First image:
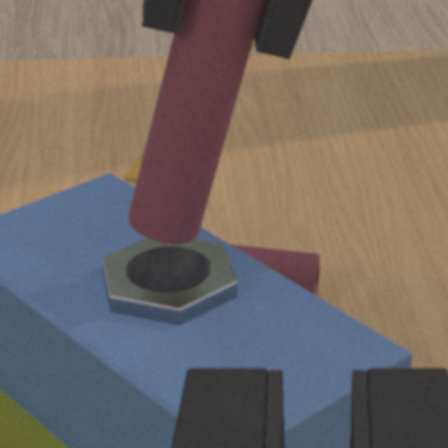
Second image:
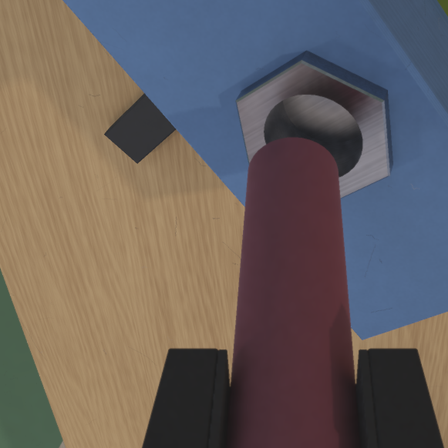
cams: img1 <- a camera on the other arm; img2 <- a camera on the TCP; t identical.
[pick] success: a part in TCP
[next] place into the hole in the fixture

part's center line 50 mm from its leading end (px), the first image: [215, 30]
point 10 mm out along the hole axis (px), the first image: [167, 232]
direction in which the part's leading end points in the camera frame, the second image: [0.00, -0.62, 0.79]
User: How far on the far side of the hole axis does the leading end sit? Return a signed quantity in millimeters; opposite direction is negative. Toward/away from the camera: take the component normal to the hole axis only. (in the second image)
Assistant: 1
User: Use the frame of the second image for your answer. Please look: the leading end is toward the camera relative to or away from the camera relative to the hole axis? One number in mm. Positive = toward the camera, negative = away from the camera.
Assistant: -1
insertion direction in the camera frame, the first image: [-0.03, 0.89, 0.45]
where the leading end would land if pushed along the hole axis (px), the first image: [164, 269]
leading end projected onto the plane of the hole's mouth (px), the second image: [308, 139]
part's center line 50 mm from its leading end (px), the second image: [293, 388]
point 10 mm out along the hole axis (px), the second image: [300, 167]
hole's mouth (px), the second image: [312, 139]
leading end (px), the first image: [163, 224]
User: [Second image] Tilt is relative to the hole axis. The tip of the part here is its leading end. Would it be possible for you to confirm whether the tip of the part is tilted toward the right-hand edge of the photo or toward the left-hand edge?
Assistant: It is tilted toward the left-hand edge.
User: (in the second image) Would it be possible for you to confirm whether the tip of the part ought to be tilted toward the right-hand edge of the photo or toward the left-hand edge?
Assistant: It ought to be tilted toward the right-hand edge.
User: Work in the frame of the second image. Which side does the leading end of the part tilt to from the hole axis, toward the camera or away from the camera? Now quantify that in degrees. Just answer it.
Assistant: away, 4.8 degrees
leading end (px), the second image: [293, 175]
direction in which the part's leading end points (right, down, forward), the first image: [-0.28, 0.87, 0.40]
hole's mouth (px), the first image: [168, 268]
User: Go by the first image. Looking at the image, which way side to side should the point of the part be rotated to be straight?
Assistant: Right
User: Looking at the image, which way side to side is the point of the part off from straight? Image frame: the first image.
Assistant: Left
